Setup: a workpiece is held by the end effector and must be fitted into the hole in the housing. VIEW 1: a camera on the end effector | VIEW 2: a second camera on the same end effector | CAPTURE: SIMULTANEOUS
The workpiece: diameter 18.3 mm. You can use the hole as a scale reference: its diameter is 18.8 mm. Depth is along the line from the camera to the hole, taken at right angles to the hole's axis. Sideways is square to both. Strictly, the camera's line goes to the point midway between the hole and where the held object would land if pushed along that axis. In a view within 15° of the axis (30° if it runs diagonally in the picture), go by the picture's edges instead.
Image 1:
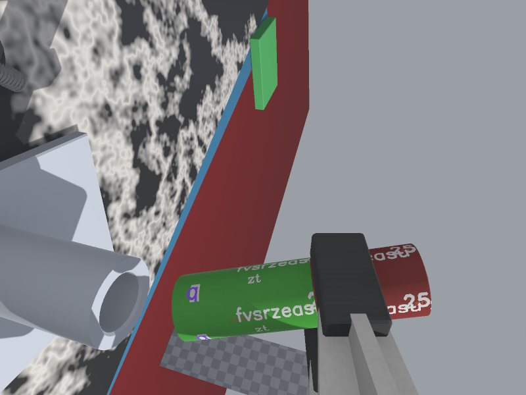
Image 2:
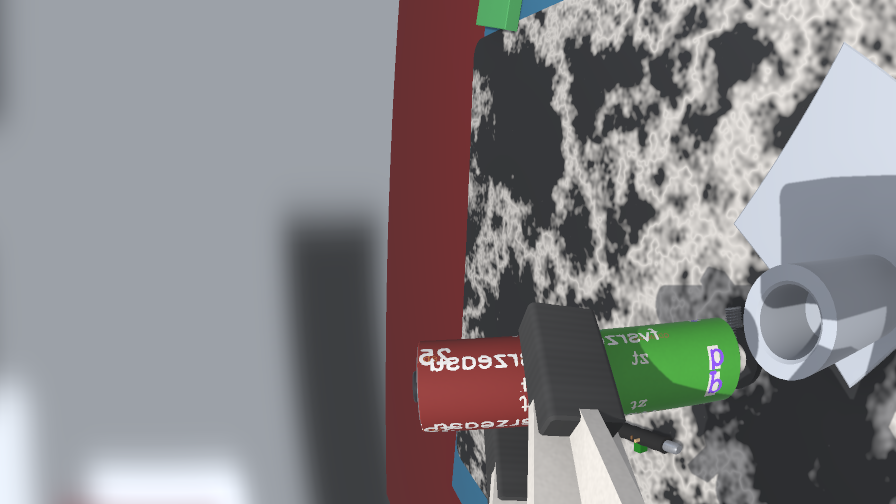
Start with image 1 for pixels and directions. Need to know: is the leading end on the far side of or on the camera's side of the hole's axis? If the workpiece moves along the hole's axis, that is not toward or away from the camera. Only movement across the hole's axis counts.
Camera's side
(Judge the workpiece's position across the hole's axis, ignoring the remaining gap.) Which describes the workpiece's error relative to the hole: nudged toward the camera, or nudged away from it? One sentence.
It's nudged toward the camera.
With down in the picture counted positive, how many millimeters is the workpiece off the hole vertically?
-3.4 mm
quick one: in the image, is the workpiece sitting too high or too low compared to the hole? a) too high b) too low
a
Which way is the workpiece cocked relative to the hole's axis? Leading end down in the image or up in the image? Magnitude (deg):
Down, 19.8°
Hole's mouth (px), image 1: (122, 302)
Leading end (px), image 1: (184, 307)
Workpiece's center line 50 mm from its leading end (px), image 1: (361, 285)
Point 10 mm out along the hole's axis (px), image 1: (150, 310)
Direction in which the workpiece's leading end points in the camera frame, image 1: [-0.97, 0.17, 0.15]
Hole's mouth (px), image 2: (787, 322)
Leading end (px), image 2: (719, 358)
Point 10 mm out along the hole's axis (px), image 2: (767, 328)
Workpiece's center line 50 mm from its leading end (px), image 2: (496, 382)
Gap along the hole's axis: 22.8 mm
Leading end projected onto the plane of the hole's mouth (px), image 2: (772, 342)
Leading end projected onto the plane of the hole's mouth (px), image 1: (117, 288)
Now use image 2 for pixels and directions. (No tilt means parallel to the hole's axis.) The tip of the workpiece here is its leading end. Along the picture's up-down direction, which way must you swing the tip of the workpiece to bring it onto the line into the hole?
Upward
